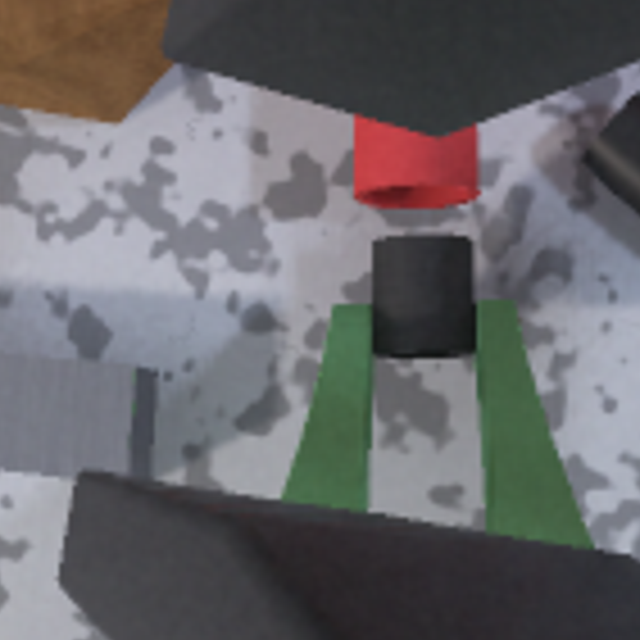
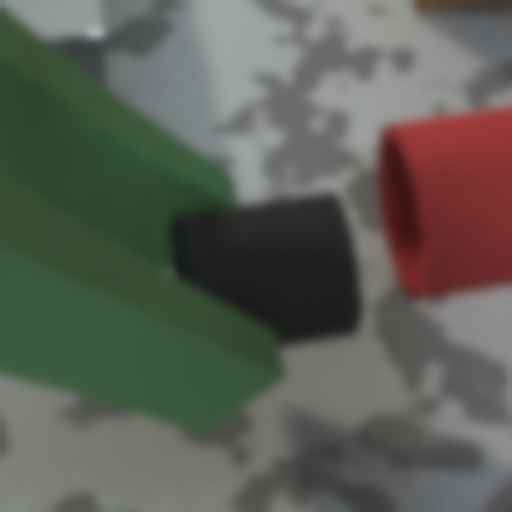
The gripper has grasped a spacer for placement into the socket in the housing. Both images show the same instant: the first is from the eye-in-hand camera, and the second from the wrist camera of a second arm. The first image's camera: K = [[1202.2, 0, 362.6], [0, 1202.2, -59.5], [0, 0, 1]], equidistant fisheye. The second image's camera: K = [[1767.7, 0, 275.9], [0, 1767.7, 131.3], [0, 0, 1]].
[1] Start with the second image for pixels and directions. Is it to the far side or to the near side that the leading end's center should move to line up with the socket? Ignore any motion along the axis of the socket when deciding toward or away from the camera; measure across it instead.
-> Near side
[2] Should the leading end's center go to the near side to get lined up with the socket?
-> Yes
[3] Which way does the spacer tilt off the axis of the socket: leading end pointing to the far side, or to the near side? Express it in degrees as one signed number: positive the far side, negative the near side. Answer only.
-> 0
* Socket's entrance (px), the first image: (416, 196)
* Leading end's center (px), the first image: (422, 243)
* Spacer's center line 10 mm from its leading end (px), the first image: (423, 310)
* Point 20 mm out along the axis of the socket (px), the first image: (419, 335)
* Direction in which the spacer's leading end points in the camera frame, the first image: [-0.01, -0.91, 0.42]
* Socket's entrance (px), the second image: (400, 212)
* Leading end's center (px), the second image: (343, 262)
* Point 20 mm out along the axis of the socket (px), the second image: (205, 243)
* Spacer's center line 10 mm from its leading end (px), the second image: (247, 278)
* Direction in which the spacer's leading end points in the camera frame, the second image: [0.97, -0.14, 0.17]
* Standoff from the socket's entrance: 5.7 mm
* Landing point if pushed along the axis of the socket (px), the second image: (396, 254)
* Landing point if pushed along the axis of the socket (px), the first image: (421, 205)
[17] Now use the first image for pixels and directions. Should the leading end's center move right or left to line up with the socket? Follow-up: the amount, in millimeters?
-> Left, 0.7 mm
